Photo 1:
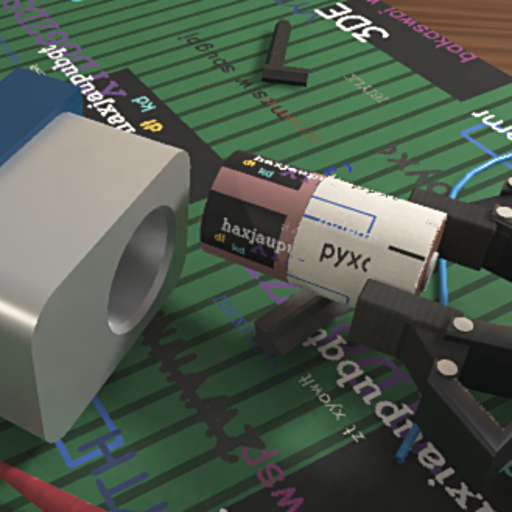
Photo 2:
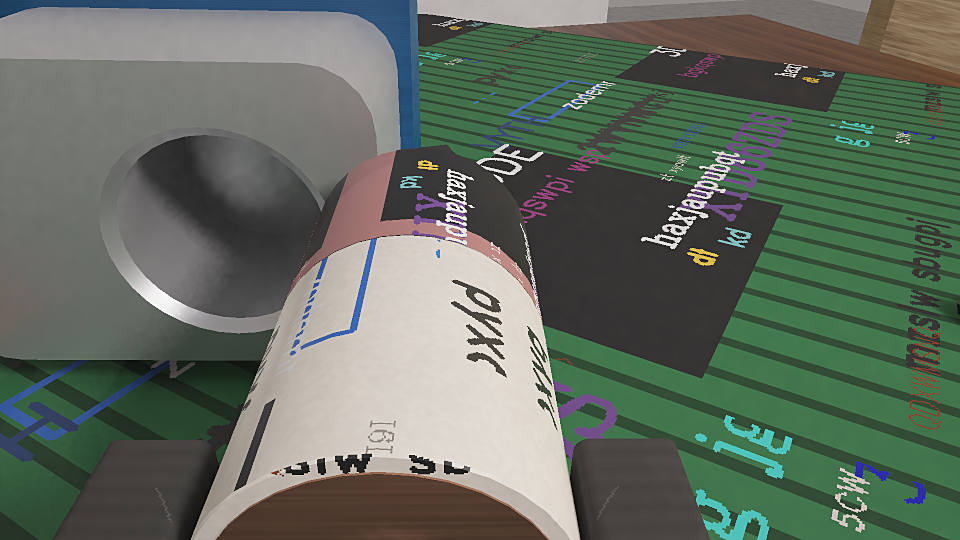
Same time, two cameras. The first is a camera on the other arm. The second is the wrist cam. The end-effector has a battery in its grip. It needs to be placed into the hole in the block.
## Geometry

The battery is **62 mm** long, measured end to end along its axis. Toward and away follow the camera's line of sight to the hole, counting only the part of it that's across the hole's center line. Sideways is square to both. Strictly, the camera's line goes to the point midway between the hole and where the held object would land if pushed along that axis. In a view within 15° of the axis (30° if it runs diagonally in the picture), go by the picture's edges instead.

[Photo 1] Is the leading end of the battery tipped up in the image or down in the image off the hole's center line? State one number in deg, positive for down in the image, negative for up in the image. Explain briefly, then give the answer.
Leading end at [223, 201]
50 mm back along its center line: [386, 257]
If it were straight, that would be at [385, 258]
The difference has a component of 1.5 px up in the image
At about 3.58 px/mm, that's 1.5 / 3.58 = 0.4 mm
Its rear end leans asin(0.4 / 50) = 0° that way
Answer: 0
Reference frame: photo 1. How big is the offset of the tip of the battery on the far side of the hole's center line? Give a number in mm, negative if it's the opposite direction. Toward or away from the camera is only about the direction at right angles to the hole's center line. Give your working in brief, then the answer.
Photo 1: leading end at [223, 201], hole at [143, 270]
Photo 2: leading end at [422, 246], hole at [220, 239]
Let g be the gap along the axis, d the offset away from photo 1's camera, and s the offset downward in photo 1
s ≈ -27.3 mm
In photo 1 it looks 14.5 mm out along the axis: 0.94 g + 0.35 d + 0.02 s = 14.5
In photo 2 it looks 26.1 mm across the axis (right is positive): 0.98 d - 0.17 s = 26.1
Solving: g = 7.9 mm, d = 21.9 mm
Answer: 21.9
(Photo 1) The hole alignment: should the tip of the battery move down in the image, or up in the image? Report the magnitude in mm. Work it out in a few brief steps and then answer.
Leading end at [223, 201], hole at [143, 270]
Gap along the axis ≈ 8.0 mm
Pushed straight in, it lands at [199, 192]
Its miss has a component of 91.9 px up in the image
Scale that way ≈ 3.36 px/mm
Offset = 91.9 / 3.36 = 27.4 mm
Answer: 27.4 mm down
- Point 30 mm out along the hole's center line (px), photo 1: [240, 309]
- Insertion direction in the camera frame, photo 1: [-0.85, -0.33, 0.42]
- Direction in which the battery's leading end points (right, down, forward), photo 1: [-0.85, -0.32, 0.42]
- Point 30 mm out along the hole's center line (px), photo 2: [151, 347]
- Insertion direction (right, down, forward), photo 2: [-0.02, -0.51, 0.86]
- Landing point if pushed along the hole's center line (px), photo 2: [425, 223]
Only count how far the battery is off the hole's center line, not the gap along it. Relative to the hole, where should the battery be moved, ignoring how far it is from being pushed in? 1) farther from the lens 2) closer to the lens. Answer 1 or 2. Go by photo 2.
1
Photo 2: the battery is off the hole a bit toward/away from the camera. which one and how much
toward, 16.9 mm
